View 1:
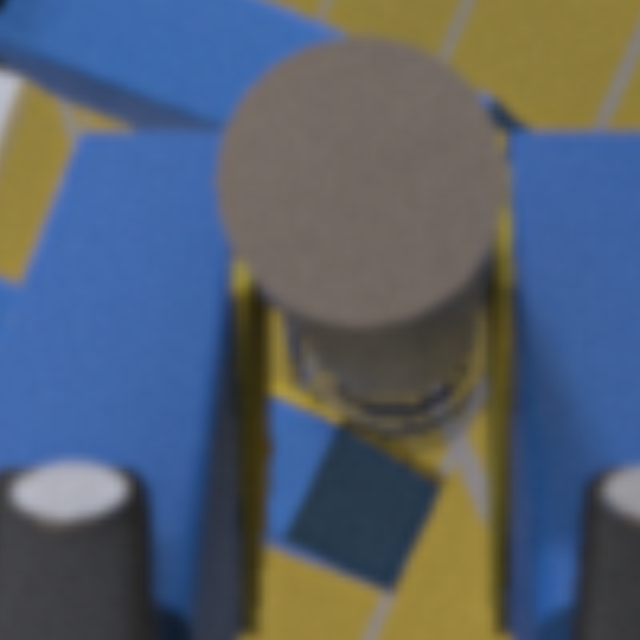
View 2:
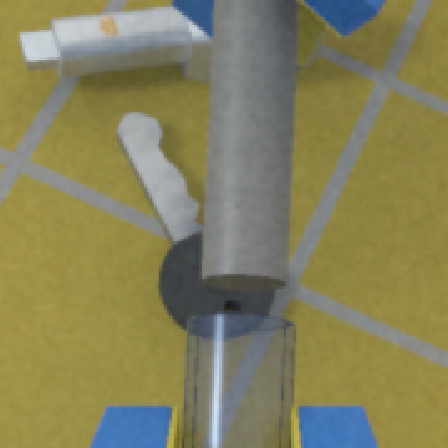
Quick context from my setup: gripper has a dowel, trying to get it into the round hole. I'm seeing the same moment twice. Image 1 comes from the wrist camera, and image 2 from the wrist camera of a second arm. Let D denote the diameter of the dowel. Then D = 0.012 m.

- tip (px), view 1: (390,311)
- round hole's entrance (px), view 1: (391,315)
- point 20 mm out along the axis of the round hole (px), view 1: (388,294)
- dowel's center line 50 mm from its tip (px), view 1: (376,248)
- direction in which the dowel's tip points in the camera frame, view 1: [0.04, 0.02, 1.00]
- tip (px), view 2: (244,282)
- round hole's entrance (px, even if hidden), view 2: (241,321)
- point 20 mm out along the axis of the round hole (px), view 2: (247,179)
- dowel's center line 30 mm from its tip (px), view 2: (253,69)
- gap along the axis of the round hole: 5.5 mm
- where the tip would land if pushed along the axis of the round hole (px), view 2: (242,321)
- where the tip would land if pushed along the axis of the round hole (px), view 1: (391,317)
